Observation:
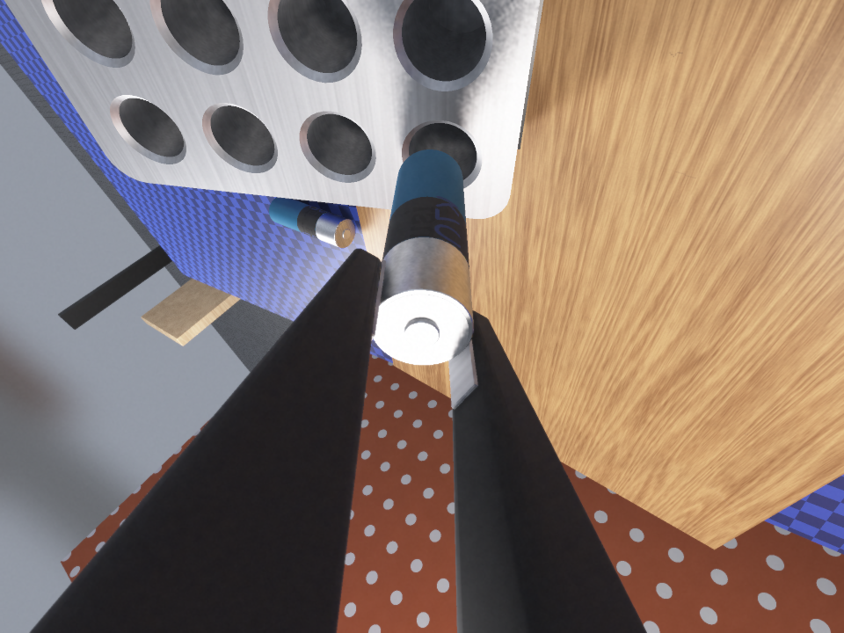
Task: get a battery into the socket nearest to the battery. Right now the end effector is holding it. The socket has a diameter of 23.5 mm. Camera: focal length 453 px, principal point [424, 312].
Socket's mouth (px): [441, 159]
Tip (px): [430, 181]
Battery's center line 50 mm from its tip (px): [425, 273]
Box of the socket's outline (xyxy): [407, 126, 476, 188]
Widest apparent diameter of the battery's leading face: 65 px
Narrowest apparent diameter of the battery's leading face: 62 px
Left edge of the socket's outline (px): [408, 148]
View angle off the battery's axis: 25°
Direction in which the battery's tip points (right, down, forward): [0.03, -0.65, 0.76]
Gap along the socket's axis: 12.9 mm
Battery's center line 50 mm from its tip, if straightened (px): [393, 300]
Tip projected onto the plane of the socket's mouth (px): [437, 158]
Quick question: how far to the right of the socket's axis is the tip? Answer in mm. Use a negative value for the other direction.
-1.4
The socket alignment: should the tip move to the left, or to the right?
Right
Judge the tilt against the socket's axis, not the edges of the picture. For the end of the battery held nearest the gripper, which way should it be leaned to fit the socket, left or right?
left
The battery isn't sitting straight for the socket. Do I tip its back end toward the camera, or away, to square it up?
Away
